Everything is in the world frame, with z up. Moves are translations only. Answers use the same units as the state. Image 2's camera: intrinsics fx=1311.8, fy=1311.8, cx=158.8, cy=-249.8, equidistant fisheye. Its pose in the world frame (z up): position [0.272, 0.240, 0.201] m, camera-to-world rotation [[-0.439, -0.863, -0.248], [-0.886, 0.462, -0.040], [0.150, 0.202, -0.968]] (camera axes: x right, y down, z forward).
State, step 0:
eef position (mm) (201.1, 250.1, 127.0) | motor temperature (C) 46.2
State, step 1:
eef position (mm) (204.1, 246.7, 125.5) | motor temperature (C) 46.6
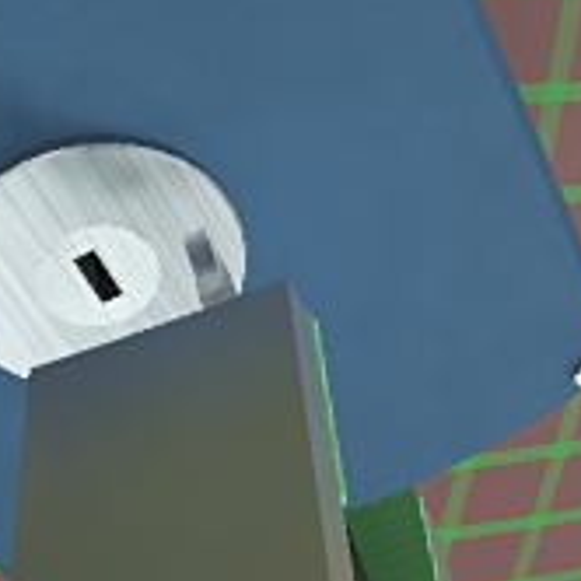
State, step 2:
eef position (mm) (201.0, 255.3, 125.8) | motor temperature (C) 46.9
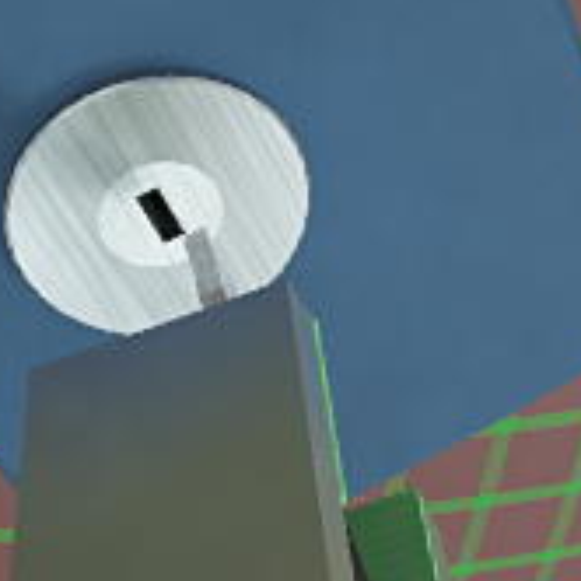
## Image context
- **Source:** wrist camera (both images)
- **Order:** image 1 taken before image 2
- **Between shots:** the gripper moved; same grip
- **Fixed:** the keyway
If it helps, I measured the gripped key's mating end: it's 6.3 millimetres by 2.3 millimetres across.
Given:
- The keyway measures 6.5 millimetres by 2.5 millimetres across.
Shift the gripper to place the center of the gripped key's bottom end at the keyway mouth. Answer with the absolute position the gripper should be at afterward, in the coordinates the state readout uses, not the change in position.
(201.1, 258.2, 119.3)
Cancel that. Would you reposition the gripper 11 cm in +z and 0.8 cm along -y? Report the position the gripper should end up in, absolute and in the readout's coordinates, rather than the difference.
(201.0, 247.3, 235.8)
